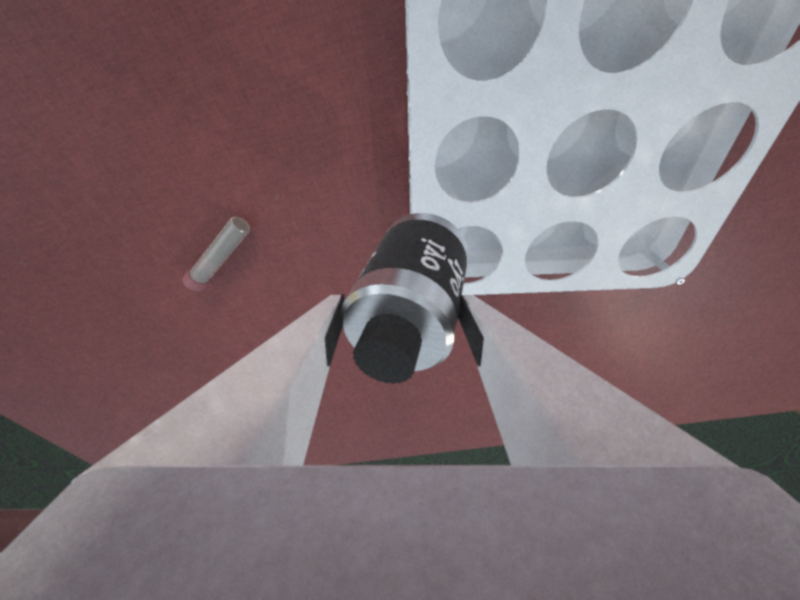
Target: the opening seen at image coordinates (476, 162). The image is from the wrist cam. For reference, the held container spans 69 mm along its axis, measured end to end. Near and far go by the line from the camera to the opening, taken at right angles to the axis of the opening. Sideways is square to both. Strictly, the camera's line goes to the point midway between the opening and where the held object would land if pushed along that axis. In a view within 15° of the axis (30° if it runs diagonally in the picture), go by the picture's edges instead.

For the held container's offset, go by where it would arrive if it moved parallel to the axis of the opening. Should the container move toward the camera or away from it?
toward

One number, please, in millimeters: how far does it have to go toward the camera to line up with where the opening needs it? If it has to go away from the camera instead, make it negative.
+17 mm

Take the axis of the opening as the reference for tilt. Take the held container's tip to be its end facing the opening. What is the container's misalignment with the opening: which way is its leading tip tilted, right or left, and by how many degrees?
Right, 14 degrees

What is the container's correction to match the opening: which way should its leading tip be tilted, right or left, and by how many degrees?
Left, 14 degrees

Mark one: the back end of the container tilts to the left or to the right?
left

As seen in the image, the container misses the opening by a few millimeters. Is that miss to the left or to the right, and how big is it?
To the left, 36 mm

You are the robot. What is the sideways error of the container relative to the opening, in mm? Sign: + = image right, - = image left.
-36 mm

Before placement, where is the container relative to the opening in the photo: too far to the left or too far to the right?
It's too far to the left.
